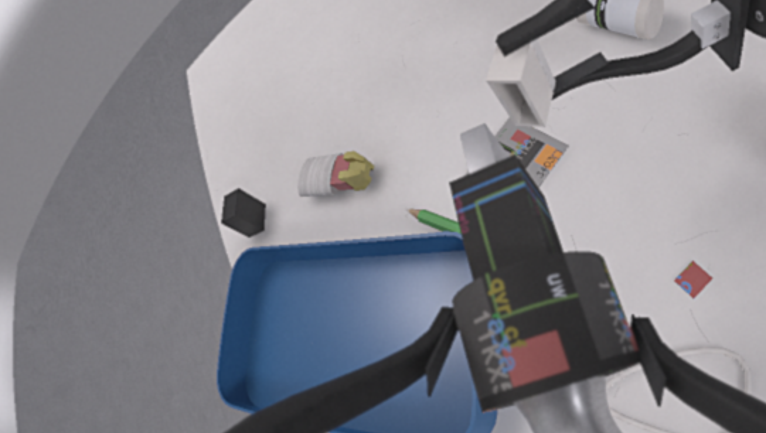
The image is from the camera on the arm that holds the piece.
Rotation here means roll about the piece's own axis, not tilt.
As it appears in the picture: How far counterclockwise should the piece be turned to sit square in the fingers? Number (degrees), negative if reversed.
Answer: -18
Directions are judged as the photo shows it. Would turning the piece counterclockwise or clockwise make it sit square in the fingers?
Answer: Clockwise
